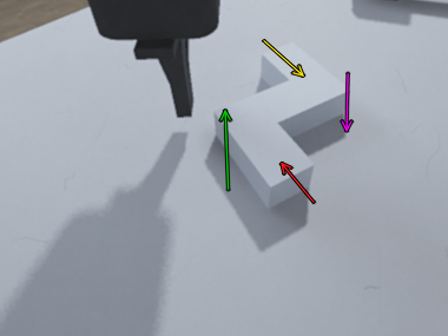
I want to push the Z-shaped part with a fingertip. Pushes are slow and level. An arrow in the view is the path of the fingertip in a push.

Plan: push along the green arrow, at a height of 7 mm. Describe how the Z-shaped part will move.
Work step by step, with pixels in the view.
The push goes from (228, 189) to (225, 110).
In the view, it goes mostly up.
The center of mass is at (282, 112).
The push's line passes left of the center of mass.
Pushing up, left of the center of mass, turns it clockwise.
Answer: It slides, and turns clockwise by about 15° (seen from above).
